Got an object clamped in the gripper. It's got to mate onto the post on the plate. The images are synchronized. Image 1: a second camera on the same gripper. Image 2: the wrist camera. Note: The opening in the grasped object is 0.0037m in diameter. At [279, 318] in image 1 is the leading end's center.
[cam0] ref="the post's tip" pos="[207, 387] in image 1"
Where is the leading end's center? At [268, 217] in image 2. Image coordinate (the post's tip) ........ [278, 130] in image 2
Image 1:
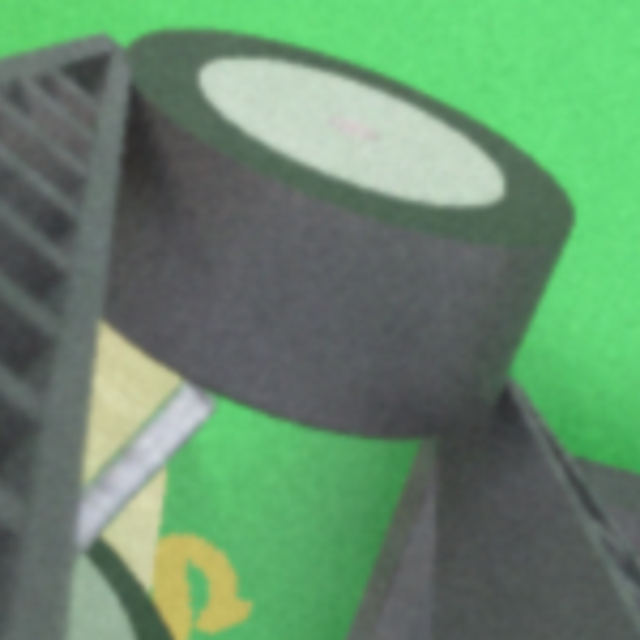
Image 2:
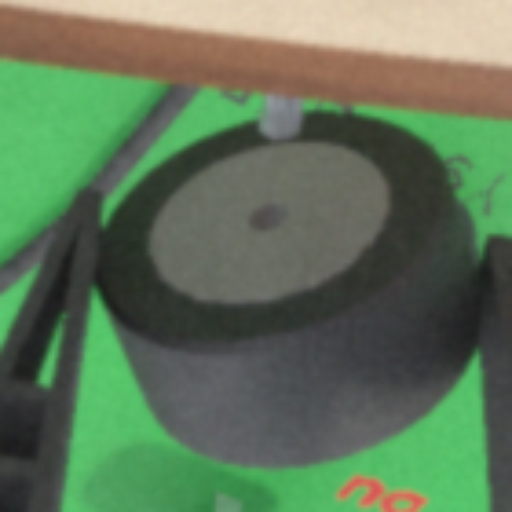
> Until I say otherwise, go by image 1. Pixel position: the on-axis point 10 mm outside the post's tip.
[299, 289]
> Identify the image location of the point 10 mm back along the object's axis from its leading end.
[328, 192]
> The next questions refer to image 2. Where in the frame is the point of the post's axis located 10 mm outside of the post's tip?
[264, 215]
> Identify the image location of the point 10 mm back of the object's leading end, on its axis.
[296, 300]
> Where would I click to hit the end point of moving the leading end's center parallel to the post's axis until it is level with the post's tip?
[279, 147]
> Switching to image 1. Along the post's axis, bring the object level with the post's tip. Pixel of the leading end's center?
[204, 398]
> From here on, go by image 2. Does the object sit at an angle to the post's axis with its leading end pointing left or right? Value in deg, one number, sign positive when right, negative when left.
-22
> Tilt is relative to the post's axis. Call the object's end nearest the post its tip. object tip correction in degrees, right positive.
22
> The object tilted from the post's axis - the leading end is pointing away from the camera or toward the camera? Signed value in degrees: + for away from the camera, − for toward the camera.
2
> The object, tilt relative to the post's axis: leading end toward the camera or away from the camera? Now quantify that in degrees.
away, 2 degrees
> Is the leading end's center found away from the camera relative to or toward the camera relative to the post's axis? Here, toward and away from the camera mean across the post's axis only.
toward
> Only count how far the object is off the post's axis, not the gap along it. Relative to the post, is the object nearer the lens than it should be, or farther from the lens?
Nearer
